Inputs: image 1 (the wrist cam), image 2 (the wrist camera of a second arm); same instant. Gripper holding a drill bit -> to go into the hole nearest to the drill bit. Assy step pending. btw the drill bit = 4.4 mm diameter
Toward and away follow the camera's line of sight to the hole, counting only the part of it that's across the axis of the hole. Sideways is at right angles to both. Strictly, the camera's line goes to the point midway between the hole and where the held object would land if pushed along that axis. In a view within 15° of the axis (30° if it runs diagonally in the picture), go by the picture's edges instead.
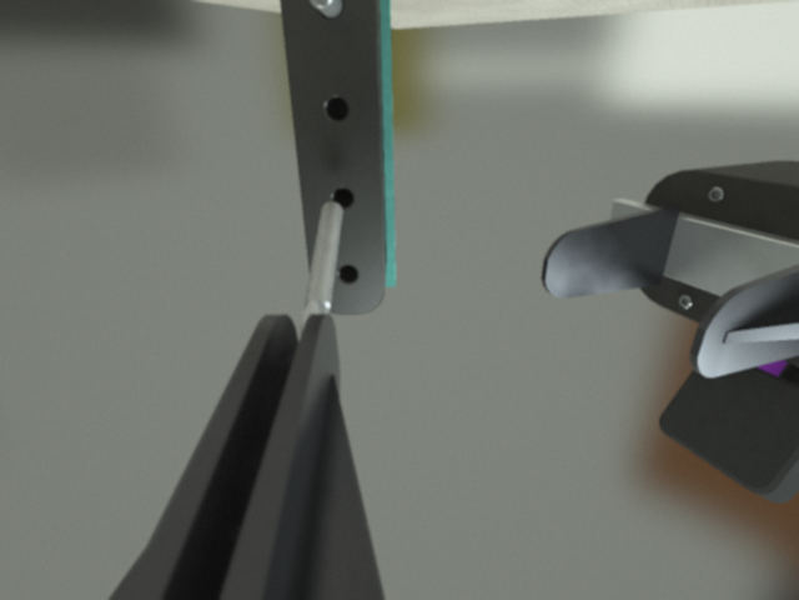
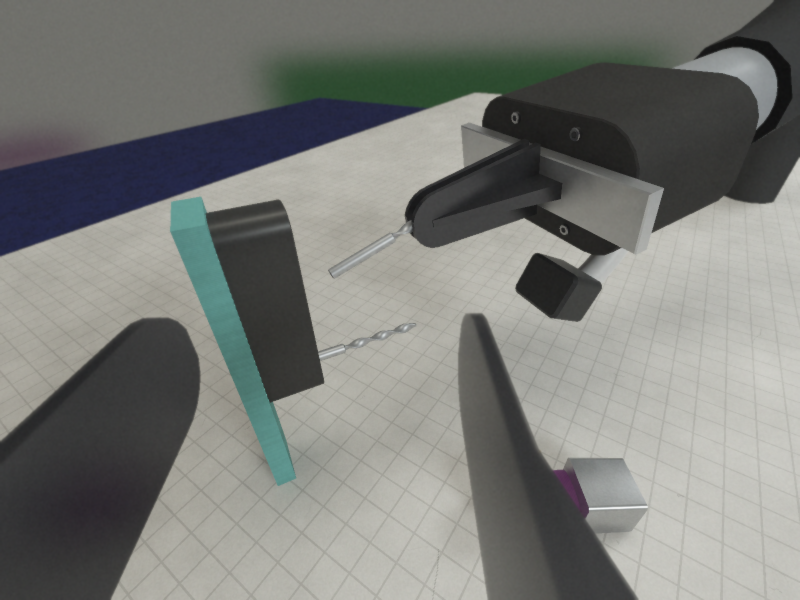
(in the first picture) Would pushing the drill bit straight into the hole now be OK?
Not yet. Swing the drill bit's rear end 9° left and 17° closer to the camera, pivoting on its leading end. Shift the drill bit 1.1 mm right. Then push it straight in.
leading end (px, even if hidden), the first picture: (332, 209)
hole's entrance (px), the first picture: (342, 198)
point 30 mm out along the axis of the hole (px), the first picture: (324, 239)
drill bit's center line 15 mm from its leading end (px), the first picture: (325, 255)
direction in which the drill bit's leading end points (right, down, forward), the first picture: [-0.01, -0.72, 0.70]
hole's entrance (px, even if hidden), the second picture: (300, 282)
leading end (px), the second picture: (330, 274)
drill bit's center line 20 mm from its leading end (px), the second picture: (374, 248)
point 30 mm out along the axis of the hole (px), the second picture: (374, 263)
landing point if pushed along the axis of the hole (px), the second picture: (299, 282)
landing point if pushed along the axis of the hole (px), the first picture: (338, 196)
